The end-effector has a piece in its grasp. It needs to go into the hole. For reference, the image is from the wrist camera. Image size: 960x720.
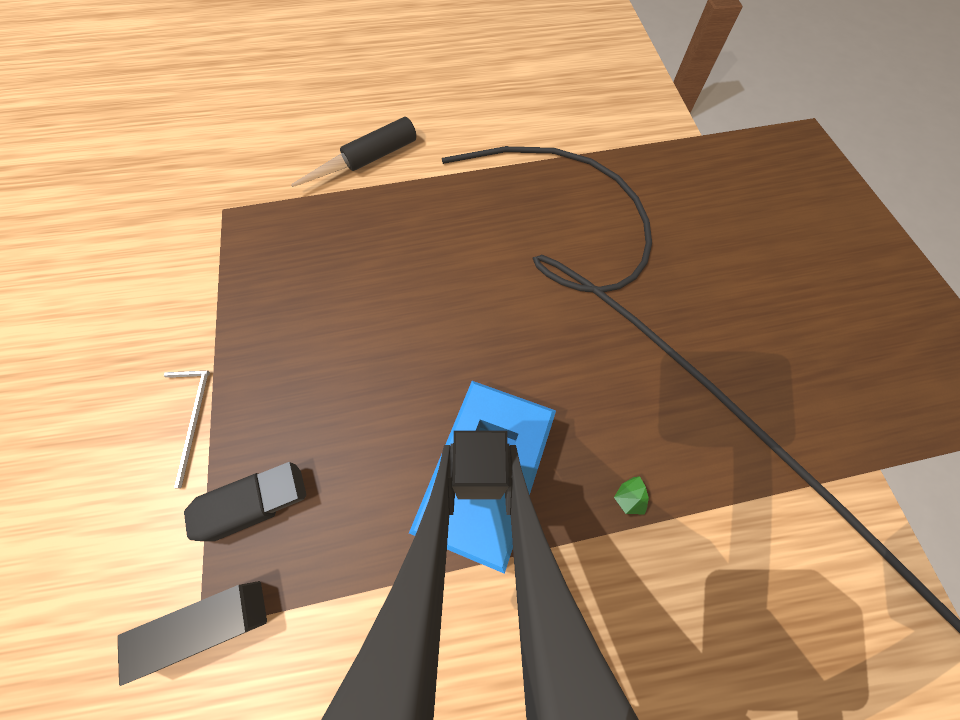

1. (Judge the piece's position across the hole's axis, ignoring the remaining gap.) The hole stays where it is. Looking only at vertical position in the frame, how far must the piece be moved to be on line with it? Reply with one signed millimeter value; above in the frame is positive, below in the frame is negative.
+16 mm
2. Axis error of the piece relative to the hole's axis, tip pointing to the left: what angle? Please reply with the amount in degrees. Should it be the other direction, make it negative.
1
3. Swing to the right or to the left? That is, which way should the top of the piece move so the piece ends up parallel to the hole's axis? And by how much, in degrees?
left, 1 deg
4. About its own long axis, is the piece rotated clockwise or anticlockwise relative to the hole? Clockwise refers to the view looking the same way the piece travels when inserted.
anticlockwise
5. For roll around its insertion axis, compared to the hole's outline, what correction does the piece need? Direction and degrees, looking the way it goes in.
Clockwise 21°
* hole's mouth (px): [492, 445]
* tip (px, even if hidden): [479, 477]
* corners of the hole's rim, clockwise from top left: [479, 419], [518, 433], [504, 473], [464, 457]
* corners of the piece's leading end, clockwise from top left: [460, 459], [497, 459], [497, 497], [460, 497]
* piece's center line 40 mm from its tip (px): [480, 462]
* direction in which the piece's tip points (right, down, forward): [-0.01, 0.40, 0.92]
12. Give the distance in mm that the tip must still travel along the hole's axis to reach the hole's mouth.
Unclear from nearly end-on: about 6 to 26 mm. A side view would settle it.
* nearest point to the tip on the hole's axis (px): [492, 441]
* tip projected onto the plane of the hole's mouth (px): [479, 480]
